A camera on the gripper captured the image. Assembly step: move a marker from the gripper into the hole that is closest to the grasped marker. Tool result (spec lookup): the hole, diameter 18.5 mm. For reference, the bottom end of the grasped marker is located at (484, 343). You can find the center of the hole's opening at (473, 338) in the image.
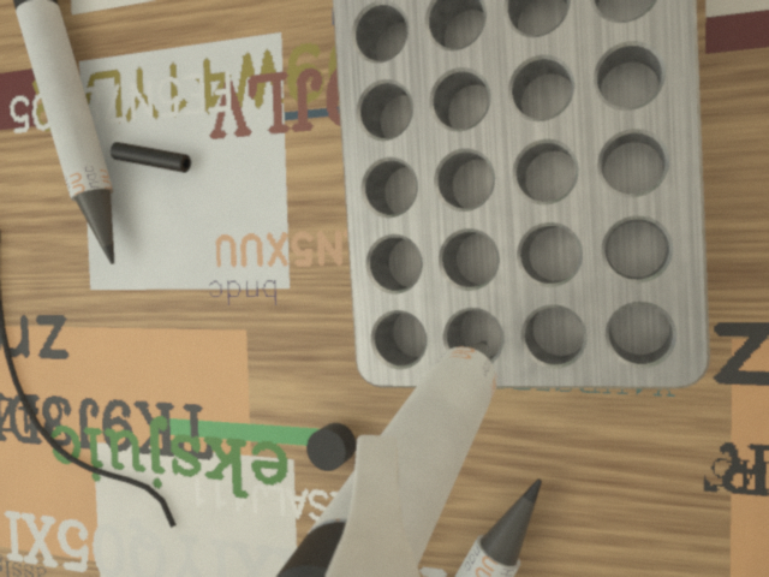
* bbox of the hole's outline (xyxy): [446, 310, 500, 365]
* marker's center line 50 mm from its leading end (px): (450, 402)
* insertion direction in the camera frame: [0.33, -0.07, 0.94]
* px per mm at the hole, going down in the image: 3.0
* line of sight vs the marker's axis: 20°
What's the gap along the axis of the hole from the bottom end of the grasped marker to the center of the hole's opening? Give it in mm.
Can't tell exactly when looking along the axis: about 0 to 18 mm. A side view would help.
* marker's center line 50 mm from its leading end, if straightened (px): (444, 369)
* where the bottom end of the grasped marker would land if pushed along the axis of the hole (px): (489, 340)
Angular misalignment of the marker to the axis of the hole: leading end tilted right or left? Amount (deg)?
left, 2°
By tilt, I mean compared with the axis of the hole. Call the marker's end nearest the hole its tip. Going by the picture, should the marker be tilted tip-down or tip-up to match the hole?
tip-down
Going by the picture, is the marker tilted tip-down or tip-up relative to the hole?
tip-up
